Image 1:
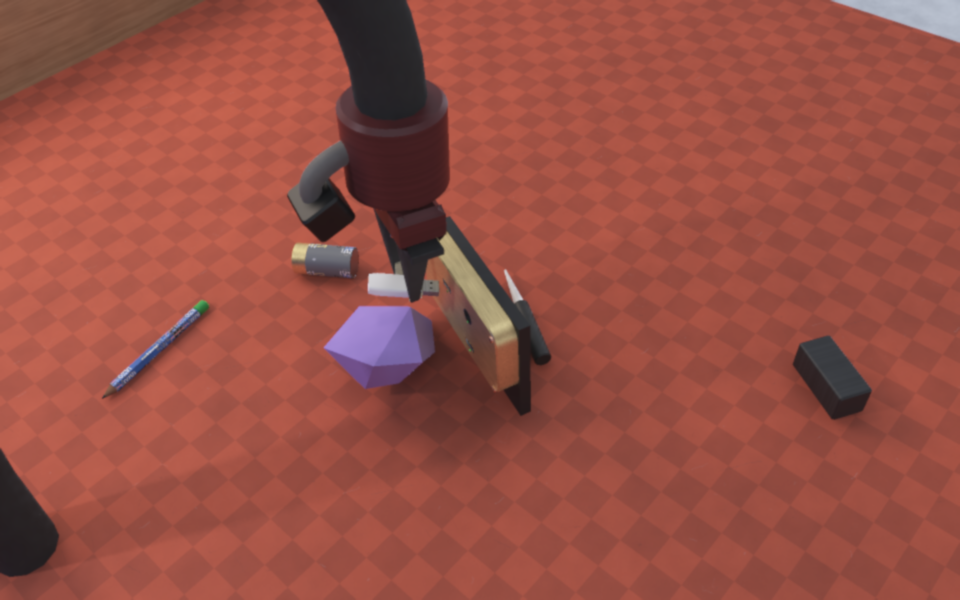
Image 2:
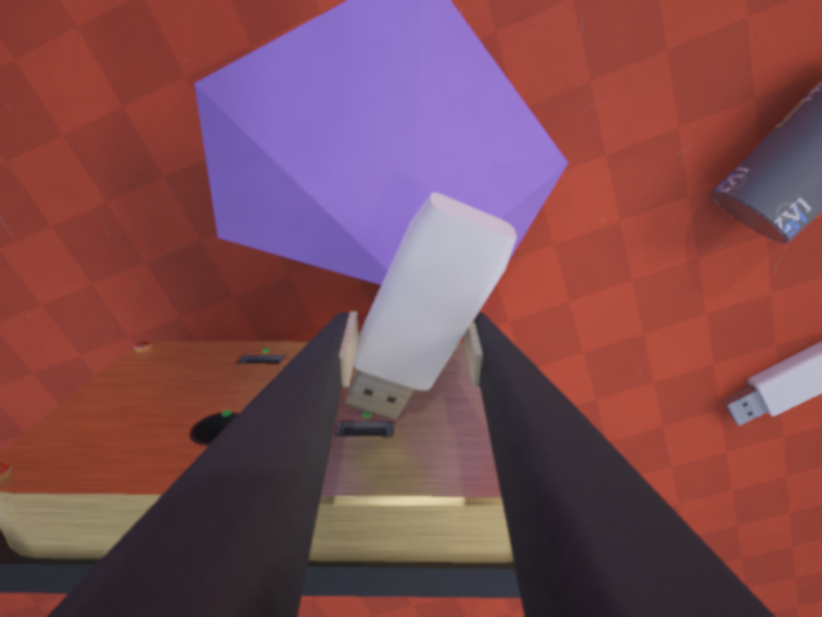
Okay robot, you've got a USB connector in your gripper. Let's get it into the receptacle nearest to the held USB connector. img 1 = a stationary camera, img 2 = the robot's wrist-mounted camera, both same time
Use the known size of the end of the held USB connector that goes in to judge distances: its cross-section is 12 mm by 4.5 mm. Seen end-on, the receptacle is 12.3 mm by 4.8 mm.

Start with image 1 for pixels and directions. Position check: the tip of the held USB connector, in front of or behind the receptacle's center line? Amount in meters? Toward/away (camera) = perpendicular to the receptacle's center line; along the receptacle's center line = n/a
0.0021 m behind
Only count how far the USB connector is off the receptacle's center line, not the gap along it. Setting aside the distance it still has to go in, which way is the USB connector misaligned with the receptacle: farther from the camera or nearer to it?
Farther
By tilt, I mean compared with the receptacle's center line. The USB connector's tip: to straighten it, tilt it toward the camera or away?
Away, by 7°.
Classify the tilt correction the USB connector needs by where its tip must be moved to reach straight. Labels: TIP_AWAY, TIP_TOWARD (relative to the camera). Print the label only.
TIP_AWAY
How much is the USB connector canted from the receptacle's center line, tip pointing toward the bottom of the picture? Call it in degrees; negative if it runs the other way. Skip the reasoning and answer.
+25
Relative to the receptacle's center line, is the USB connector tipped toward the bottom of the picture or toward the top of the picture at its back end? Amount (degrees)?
25 degrees up
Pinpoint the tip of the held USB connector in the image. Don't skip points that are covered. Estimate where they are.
[438, 288]
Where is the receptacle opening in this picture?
[446, 286]
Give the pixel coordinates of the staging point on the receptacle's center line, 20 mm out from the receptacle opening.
[421, 296]
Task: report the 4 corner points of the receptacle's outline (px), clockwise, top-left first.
[442, 278], [450, 289], [450, 293], [443, 282]
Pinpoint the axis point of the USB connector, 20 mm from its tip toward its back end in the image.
[410, 286]
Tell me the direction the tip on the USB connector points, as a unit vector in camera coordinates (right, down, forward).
[0.99, 0.07, 0.16]
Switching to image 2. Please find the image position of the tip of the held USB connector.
[372, 404]
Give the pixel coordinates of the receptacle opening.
[364, 428]
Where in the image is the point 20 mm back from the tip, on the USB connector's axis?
[405, 341]
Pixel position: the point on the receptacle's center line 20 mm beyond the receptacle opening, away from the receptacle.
[360, 350]
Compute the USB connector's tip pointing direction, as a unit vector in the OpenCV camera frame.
[-0.38, 0.74, 0.55]
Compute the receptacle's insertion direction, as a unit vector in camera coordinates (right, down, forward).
[0.00, 0.92, 0.40]
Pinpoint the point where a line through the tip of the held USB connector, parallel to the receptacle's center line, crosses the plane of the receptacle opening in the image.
[372, 425]
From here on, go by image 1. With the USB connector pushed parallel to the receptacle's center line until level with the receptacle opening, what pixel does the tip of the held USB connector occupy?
[446, 285]
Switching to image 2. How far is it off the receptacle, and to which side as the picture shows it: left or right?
1.9 mm to the right
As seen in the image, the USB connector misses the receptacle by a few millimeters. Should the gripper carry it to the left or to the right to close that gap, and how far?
To the left, 1.9 mm
